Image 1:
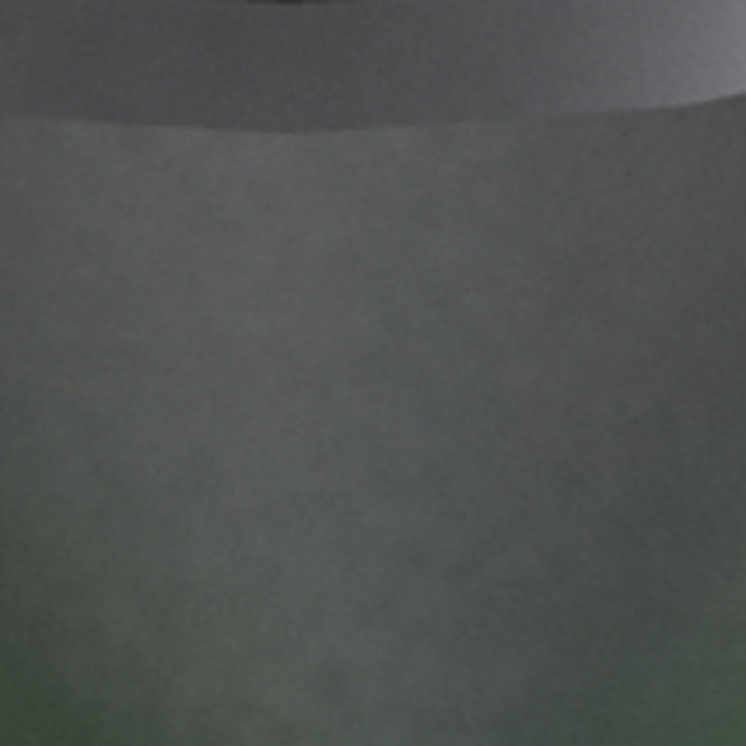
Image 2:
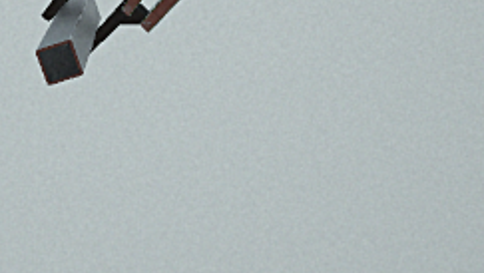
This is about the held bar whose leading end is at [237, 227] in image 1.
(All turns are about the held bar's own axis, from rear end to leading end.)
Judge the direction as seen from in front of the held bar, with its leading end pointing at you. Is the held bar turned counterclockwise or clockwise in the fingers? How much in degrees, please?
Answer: clockwise, 30°
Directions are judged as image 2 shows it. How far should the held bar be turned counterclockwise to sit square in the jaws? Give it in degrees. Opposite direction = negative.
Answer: 30
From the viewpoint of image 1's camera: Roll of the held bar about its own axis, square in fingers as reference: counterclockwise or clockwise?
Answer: counterclockwise
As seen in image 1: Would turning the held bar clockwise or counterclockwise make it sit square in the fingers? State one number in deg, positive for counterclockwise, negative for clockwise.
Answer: -30
